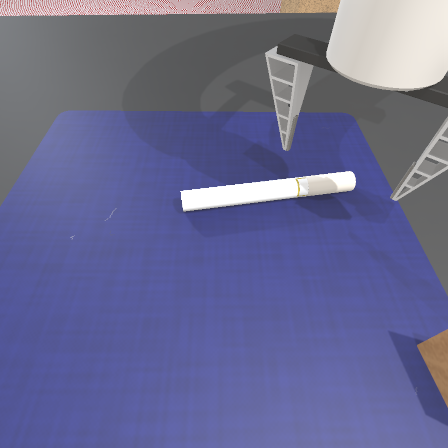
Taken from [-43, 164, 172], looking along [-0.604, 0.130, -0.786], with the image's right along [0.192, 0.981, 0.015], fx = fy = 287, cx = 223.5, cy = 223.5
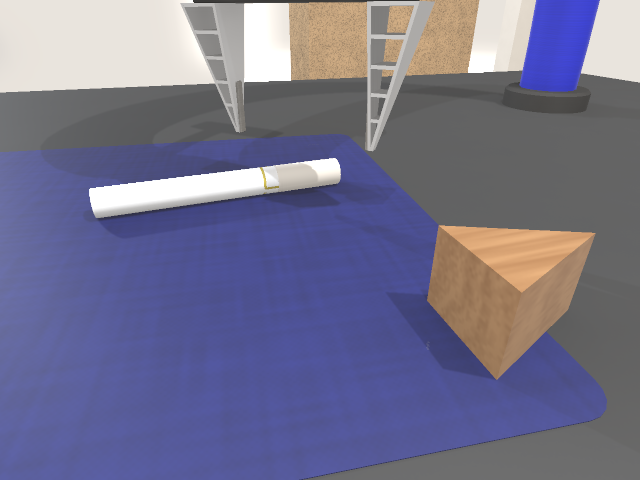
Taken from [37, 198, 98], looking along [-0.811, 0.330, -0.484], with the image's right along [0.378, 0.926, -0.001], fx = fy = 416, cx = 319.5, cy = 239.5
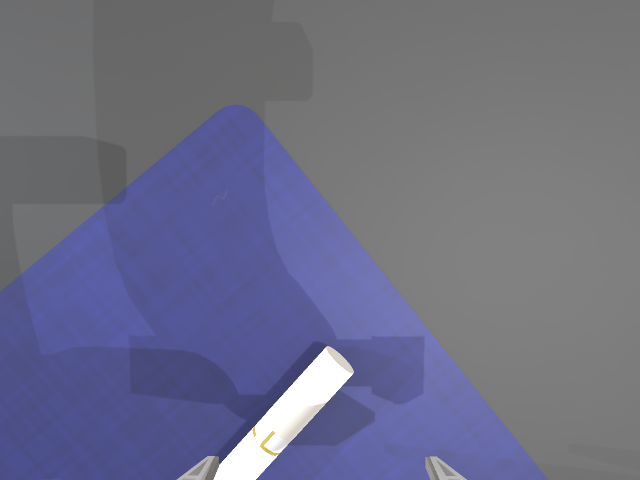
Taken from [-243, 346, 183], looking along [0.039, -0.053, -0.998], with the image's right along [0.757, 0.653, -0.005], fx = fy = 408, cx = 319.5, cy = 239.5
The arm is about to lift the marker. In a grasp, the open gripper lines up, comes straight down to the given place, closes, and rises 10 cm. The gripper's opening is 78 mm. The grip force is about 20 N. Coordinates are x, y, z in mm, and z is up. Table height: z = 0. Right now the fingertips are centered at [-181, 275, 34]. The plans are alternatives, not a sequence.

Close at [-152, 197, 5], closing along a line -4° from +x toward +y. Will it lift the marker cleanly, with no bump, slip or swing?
No

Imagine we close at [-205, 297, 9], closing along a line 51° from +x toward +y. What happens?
A finger catches its edge, and pushes it aside.

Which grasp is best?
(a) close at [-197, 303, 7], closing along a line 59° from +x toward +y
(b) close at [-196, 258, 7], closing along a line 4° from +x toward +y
(b)
